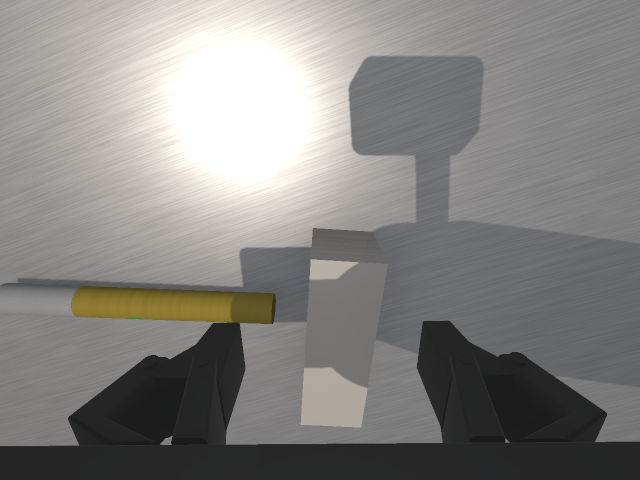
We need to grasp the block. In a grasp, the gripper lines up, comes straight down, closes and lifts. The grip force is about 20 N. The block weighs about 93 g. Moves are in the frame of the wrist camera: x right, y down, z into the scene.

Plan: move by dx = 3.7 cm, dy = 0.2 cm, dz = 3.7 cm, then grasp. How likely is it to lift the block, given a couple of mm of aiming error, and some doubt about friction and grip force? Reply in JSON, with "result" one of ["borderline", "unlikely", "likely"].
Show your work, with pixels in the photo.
Open fingertips: [337, 324] and [471, 323]
Their height above the table: 2.2 cm
Way in: a finger hits the block at [339, 326].
Answer: {"result": "unlikely"}
